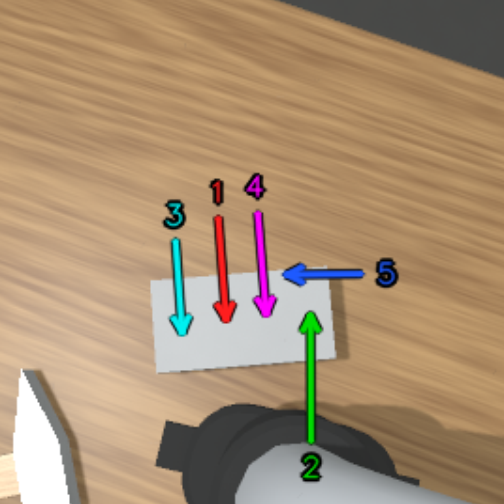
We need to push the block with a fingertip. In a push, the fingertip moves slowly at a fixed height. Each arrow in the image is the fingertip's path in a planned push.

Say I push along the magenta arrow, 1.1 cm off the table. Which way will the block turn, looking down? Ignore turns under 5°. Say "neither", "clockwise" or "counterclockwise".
clockwise
